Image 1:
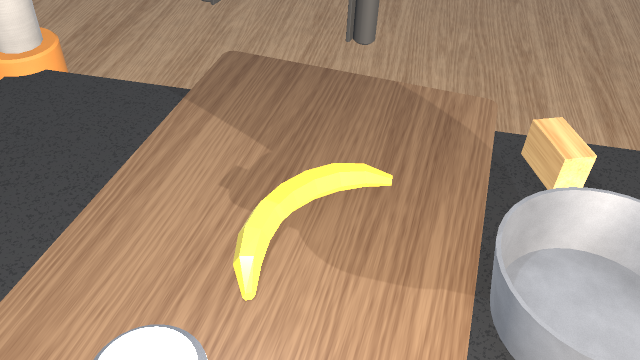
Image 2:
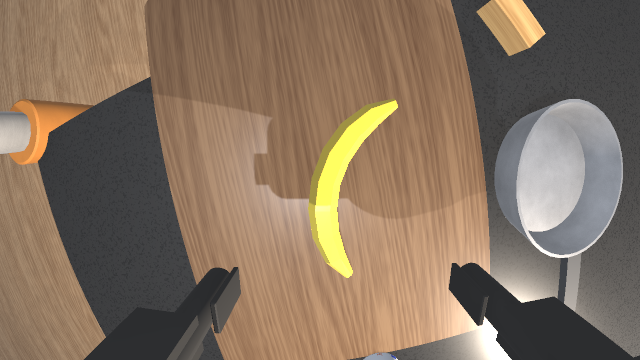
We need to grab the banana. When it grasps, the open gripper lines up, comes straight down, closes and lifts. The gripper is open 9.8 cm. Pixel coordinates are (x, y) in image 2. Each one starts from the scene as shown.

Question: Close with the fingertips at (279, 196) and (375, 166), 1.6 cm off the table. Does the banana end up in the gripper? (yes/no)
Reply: no

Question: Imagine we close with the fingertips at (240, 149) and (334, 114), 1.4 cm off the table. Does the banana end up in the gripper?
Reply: No.

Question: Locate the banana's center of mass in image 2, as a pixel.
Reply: (337, 184)
